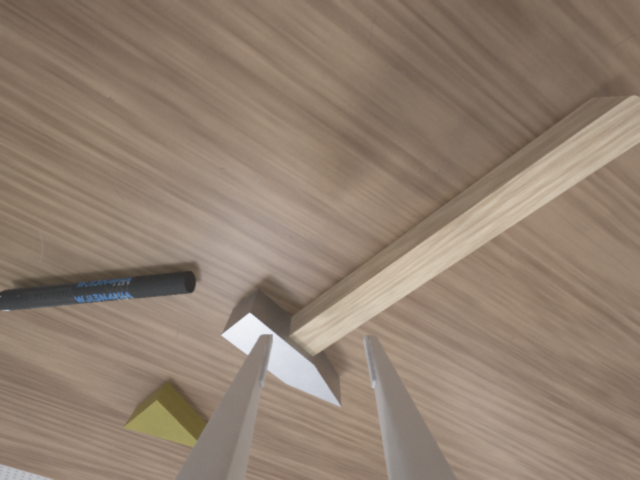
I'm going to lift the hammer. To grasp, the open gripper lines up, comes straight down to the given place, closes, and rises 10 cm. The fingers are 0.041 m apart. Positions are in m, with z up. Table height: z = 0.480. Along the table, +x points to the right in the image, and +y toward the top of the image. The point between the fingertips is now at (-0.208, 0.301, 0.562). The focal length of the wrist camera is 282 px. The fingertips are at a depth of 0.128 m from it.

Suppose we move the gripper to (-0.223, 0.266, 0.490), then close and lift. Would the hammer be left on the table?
Yes

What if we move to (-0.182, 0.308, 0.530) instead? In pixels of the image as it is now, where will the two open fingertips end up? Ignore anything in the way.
(329, 284) and (404, 285)

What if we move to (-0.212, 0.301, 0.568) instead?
(261, 346) and (356, 347)

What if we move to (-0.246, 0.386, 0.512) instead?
(199, 129) and (282, 130)

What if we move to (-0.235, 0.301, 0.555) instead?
(217, 327) and (304, 328)
